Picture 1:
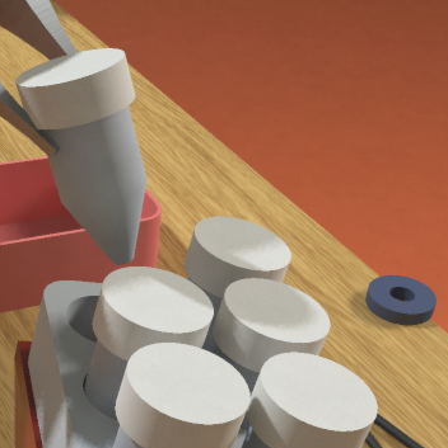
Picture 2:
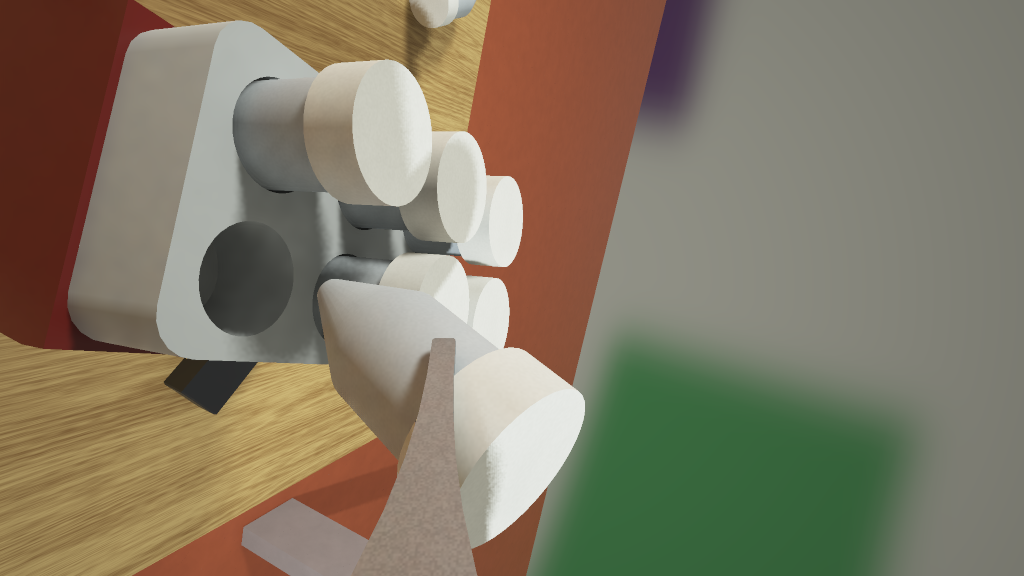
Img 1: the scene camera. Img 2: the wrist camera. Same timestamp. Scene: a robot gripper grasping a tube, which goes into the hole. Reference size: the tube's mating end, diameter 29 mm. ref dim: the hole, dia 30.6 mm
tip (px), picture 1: (123, 259)
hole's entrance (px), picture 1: (108, 320)
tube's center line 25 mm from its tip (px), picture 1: (104, 192)
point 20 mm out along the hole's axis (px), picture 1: (121, 273)
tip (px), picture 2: (330, 291)
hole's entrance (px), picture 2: (250, 279)
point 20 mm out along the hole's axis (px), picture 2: (311, 286)
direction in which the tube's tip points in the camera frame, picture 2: [-0.69, -0.47, 0.54]
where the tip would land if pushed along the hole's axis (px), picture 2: (251, 282)
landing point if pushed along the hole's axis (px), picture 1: (106, 321)
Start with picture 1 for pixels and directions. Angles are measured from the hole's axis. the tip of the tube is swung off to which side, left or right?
right
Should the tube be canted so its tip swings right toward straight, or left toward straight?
Left
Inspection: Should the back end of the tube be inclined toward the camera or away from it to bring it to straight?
The back end should be inclined 3° toward the camera.
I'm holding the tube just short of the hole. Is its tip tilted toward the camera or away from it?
Toward the camera.
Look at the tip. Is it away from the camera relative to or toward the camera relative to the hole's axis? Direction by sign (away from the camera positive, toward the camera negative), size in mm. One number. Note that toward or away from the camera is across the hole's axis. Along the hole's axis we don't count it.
-1
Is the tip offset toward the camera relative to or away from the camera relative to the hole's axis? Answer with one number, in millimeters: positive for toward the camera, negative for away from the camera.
1
